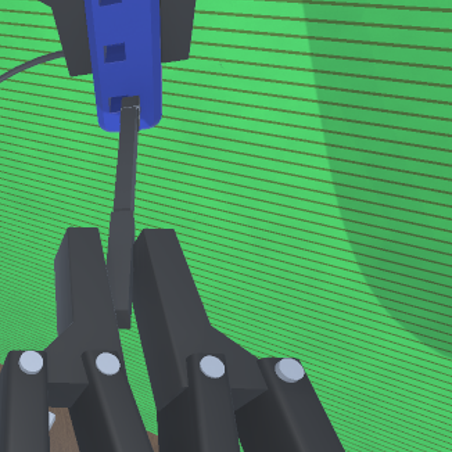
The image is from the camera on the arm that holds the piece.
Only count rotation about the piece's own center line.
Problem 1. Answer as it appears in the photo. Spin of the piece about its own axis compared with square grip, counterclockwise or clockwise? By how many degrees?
Counterclockwise, 21.0°
